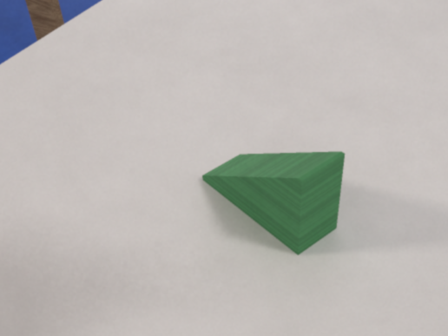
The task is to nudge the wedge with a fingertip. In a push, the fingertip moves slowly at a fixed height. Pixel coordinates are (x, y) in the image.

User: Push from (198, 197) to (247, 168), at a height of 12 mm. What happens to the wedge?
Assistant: It slides, and turns clockwise by about 30° (seen from above).

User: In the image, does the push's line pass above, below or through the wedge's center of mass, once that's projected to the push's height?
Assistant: Above it

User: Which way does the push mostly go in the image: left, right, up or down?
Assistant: right
